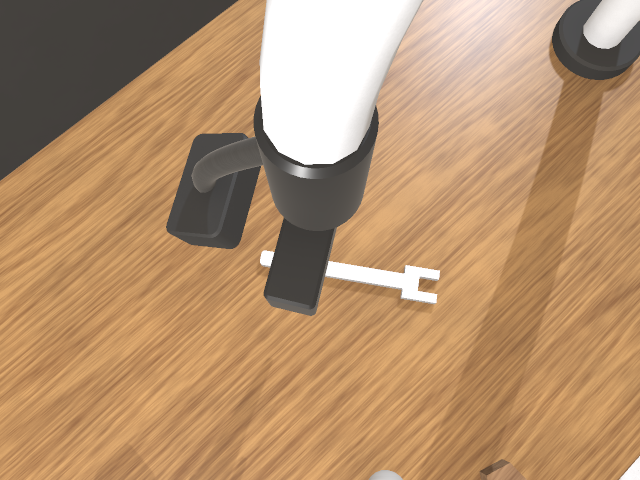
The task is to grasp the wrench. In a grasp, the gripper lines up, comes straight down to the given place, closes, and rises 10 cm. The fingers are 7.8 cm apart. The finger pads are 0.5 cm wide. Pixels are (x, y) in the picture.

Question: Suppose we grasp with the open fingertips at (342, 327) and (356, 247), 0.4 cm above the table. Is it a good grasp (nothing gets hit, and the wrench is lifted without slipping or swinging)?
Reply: Yes
